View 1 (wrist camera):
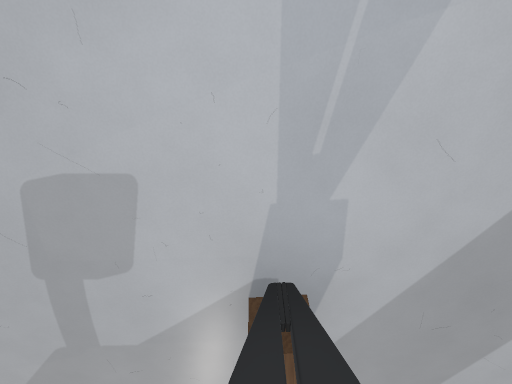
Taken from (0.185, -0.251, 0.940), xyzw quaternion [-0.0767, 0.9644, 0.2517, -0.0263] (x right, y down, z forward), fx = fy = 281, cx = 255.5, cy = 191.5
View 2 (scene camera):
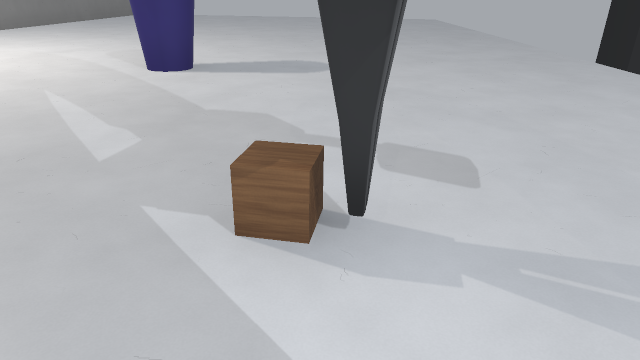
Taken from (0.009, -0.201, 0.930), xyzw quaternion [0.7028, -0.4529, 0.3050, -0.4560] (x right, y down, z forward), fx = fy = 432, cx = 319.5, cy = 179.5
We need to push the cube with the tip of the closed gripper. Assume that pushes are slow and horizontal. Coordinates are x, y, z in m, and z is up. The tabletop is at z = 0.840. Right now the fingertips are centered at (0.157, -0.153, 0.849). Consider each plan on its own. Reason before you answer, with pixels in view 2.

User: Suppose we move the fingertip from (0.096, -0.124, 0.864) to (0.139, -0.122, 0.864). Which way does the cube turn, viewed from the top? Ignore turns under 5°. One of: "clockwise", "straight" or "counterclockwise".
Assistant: Center of mass: (280, 189)
Path: (198, 234) to (266, 180)
The line of the push goes through the center of mass.
That leaves almost no lever to turn it.
Answer: straight

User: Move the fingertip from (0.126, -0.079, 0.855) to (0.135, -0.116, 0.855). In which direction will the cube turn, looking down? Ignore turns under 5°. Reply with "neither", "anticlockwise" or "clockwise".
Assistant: Center of mass: (280, 189)
Path: (156, 191) to (247, 200)
Looking along the push, its line passes 0.014 m right of the center of mass.
Pushing on the right turns it counterclockwise.
Answer: anticlockwise

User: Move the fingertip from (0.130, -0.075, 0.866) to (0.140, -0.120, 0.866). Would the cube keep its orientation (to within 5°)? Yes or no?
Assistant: Center of mass: (280, 189)
Path: (153, 162) to (263, 172)
Looking along the push, its line passes 0.009 m right of the center of mass.
Pushing on the right turns it counterclockwise.
Answer: No

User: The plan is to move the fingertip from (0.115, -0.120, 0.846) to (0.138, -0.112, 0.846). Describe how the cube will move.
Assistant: Center of mass: (280, 189)
Path: (228, 250) to (243, 216)
Looking along the push, its line passes 0.014 m left of the center of mass.
Pushing on the left turns it clockwise.
Answer: It slides, and turns clockwise by about 35° (seen from above).

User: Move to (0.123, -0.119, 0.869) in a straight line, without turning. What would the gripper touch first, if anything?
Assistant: Path of the gripper's tip: (357, 211) to (233, 180)
Height above the table: 0.009 m to 0.029 m
After 0.016 m, a finger hits the cube at (309, 171).
Answer: The cube

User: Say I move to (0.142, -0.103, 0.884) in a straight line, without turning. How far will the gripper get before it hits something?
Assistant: Path of the gripper's tip: (357, 211) to (225, 120)
Height above the table: 0.009 m to 0.044 m
After 0.016 m, a finger hits the cube at (310, 167).
Answer: About 0.016 m
